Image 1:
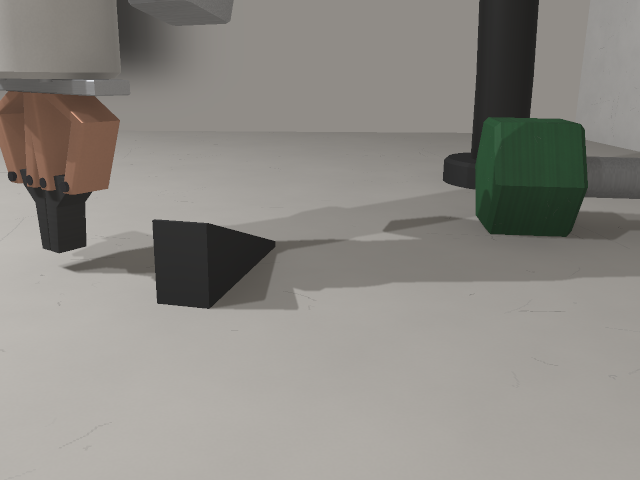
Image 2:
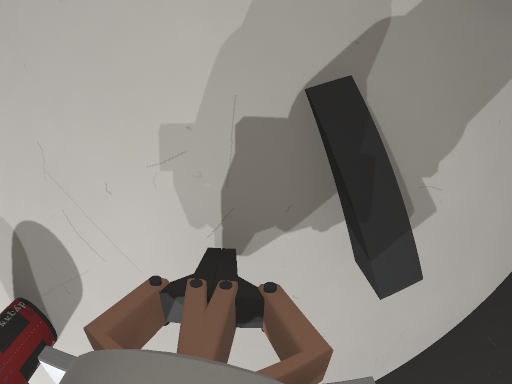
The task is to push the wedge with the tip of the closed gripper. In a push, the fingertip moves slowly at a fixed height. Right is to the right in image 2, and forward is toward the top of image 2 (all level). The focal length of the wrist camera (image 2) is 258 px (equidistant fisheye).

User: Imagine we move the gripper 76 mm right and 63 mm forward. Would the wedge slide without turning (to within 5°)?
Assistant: No

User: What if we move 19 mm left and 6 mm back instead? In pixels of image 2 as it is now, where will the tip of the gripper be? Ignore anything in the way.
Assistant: (185, 271)
